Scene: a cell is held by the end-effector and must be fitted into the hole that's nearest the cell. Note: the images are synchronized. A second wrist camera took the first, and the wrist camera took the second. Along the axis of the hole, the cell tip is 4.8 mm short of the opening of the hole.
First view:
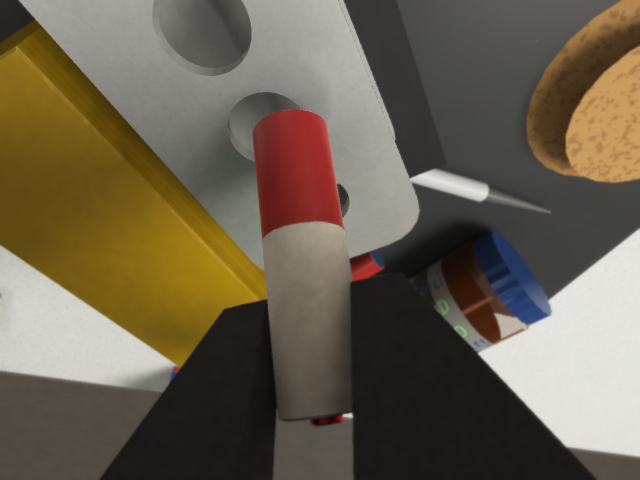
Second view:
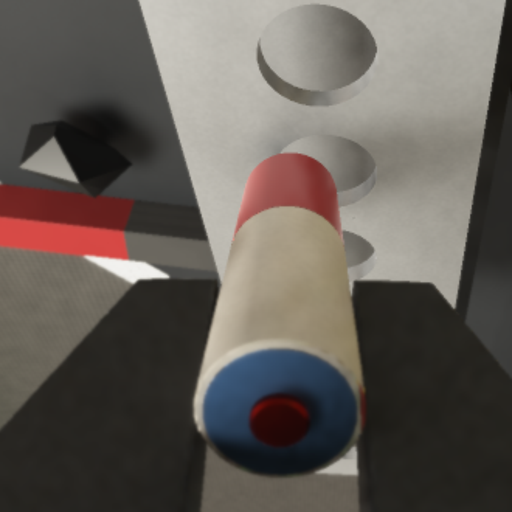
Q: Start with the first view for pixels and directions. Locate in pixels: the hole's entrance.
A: (268, 130)
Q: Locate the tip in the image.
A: (290, 132)
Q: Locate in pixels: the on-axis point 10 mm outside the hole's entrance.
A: (265, 158)
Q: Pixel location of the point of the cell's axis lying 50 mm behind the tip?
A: (326, 414)
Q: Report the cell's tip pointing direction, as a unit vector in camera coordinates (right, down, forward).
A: [-0.13, -0.93, 0.34]
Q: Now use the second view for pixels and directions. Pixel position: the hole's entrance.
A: (325, 173)
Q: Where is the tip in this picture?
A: (290, 196)
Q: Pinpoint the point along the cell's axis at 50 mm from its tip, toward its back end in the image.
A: (279, 415)
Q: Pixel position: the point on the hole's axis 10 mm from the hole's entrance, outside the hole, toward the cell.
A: (321, 221)
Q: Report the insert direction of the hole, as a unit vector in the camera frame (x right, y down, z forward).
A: [0.09, -0.73, 0.67]
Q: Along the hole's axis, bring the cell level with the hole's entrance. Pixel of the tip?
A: (293, 174)
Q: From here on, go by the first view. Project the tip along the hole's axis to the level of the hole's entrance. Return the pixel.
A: (290, 119)
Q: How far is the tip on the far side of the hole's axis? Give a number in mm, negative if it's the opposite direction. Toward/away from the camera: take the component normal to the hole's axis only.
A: -2.8
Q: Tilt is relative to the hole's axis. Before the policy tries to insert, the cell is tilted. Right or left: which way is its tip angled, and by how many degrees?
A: Left, 8 degrees
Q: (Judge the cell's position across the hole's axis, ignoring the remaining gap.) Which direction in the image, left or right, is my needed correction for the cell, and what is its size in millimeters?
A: Left, 4.3 mm
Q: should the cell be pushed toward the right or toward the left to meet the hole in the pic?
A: toward the left
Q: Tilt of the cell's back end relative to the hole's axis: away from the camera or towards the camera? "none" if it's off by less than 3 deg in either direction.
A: Away
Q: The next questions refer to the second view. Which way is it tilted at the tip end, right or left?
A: left
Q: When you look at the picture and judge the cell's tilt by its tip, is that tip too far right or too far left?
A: The tip is too far left.
